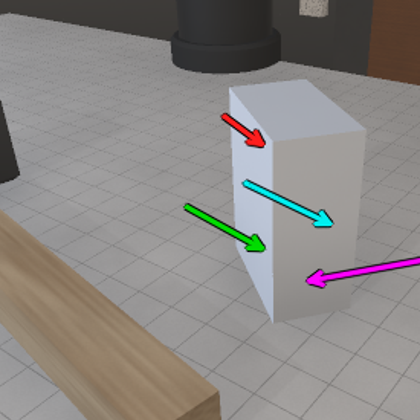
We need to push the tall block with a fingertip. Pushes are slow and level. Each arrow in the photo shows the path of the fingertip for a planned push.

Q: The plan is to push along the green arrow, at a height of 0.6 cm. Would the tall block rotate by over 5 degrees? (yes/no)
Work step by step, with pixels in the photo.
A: The push goes from (186, 206) to (261, 248).
In the photo, it goes mostly right.
The center of mass is at (289, 197). Projected to the push's height, it's at (288, 261).
The push's line passes through the center of mass.
Pushing right, through the center of mass, slides it with almost no turn.
Answer: no
